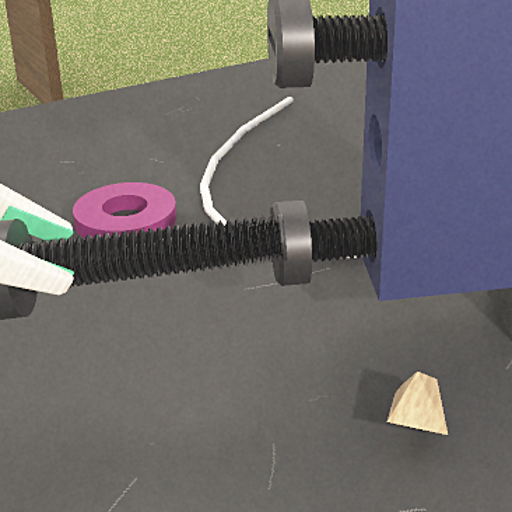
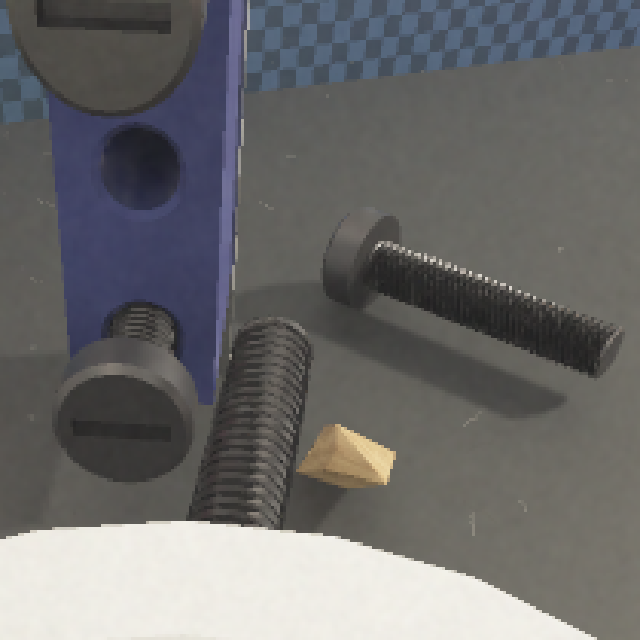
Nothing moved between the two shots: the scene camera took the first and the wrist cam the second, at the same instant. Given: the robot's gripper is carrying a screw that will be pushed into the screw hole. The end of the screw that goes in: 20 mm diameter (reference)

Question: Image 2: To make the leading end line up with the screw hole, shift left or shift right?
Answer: left
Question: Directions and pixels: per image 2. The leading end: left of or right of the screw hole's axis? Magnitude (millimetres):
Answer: 40 mm right
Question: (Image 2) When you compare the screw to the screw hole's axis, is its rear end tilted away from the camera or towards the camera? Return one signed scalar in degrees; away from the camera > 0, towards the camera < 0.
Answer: 6
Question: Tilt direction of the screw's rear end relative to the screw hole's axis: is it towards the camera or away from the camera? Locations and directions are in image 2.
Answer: away
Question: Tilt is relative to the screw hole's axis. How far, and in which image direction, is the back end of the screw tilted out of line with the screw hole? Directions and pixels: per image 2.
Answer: 5° to the left
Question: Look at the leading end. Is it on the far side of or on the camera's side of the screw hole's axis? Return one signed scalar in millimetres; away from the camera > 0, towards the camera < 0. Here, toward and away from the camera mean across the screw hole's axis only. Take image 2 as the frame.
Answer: 16
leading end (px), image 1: (285, 236)
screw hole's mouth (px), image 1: (375, 142)
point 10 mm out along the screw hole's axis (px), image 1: (352, 144)
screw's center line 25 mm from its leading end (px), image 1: (222, 244)
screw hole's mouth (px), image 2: (138, 173)
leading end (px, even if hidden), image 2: (273, 349)
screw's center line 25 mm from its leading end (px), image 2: (258, 417)
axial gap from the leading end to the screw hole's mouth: 45 mm
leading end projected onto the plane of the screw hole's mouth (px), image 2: (278, 259)
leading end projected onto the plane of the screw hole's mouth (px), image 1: (393, 228)
